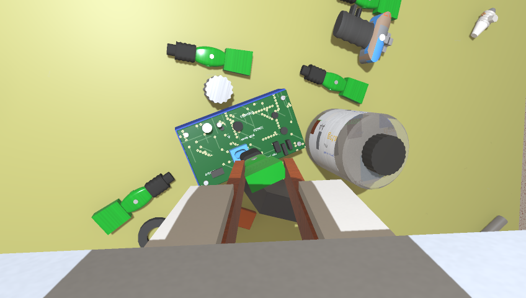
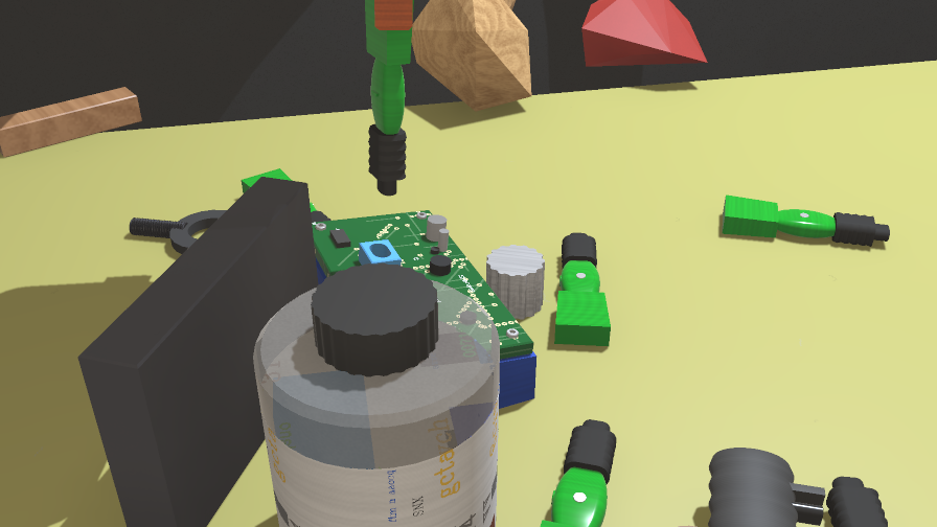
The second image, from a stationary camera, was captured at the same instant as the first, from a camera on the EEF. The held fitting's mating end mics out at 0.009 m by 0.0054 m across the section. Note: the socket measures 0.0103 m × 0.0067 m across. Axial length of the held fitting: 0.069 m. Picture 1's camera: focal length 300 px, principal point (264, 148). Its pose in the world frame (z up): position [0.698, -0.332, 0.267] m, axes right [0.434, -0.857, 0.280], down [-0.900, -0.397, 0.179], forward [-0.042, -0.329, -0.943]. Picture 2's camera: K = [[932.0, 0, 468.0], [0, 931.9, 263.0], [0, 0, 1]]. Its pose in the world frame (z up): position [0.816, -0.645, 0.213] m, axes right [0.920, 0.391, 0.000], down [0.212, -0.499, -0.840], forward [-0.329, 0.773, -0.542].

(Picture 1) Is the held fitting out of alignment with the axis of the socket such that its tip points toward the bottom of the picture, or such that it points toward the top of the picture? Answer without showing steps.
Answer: up
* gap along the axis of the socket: 24.7 mm

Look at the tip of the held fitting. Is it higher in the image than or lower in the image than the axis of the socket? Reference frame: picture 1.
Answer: higher
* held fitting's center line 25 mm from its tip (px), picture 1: (254, 161)
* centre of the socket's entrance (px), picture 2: (380, 250)
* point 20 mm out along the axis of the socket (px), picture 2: (383, 200)
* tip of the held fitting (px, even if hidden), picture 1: (249, 155)
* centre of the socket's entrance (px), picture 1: (240, 153)

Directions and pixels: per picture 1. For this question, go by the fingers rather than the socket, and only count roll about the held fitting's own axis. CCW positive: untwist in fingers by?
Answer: -20°

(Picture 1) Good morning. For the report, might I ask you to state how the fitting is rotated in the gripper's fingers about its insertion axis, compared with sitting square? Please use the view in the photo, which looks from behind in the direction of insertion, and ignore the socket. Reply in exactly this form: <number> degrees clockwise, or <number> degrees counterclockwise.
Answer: 20 degrees counterclockwise
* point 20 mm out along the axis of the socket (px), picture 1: (245, 156)
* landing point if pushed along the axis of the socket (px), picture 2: (383, 253)
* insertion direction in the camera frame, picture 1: [-0.24, -0.08, 0.97]
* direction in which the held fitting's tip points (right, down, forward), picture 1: [-0.18, -0.13, 0.98]
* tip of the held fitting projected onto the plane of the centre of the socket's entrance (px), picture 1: (243, 152)

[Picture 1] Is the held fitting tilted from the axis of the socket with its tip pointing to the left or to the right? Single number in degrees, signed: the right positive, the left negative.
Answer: 4
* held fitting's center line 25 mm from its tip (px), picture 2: (387, 121)
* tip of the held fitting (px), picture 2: (386, 191)

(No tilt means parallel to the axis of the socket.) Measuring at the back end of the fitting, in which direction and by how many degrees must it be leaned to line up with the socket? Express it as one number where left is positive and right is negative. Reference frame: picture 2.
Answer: -3°

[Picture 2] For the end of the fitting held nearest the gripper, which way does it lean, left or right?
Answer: left
